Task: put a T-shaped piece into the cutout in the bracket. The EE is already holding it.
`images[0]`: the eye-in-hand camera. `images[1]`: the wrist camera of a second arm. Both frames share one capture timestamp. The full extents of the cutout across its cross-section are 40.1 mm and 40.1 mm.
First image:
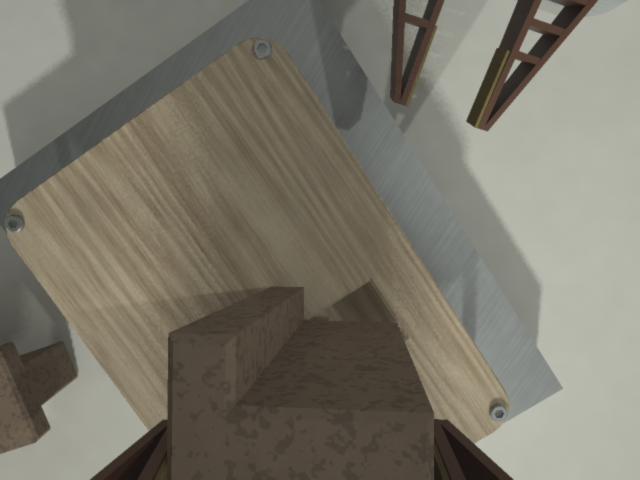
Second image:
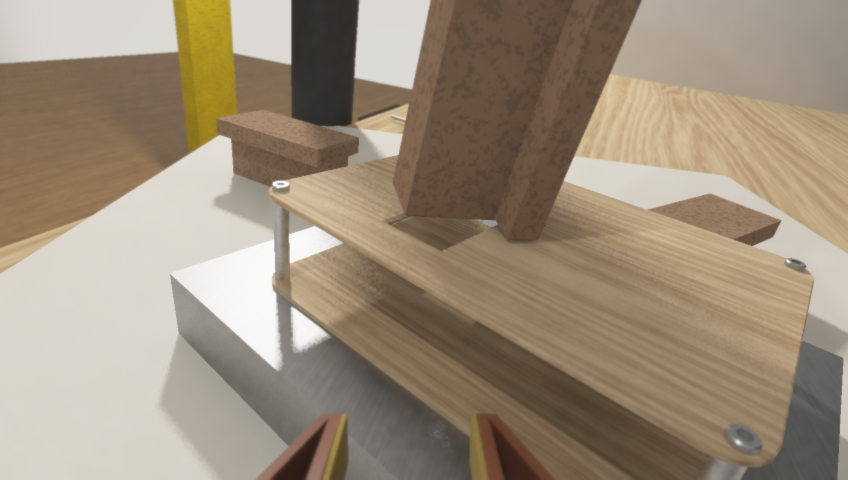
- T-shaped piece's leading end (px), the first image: [333, 349]
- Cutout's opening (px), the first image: [332, 344]
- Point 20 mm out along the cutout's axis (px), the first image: [332, 369]
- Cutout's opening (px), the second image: [456, 216]
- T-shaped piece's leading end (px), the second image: [456, 205]
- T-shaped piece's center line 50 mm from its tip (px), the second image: [508, 32]
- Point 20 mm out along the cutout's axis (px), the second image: [466, 153]
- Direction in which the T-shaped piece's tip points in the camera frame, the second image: [-0.22, 0.81, 0.55]
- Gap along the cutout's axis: 3.7 mm
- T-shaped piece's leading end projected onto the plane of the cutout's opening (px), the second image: [455, 215]
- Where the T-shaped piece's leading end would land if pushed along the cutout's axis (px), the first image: [333, 345]
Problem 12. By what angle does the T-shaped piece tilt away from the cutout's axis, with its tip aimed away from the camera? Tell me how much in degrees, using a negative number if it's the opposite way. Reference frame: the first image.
8
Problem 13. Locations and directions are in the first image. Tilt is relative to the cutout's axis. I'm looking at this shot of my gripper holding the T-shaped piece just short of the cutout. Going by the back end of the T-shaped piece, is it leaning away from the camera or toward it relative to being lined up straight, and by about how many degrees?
Toward the camera, 8°
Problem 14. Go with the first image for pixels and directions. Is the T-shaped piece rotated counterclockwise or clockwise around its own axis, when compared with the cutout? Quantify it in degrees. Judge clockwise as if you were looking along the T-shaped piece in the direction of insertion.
Clockwise, 33°
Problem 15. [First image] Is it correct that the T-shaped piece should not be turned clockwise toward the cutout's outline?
Yes
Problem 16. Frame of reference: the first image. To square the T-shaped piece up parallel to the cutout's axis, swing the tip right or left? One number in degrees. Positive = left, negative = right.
4
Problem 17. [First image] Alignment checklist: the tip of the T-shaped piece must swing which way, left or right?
left
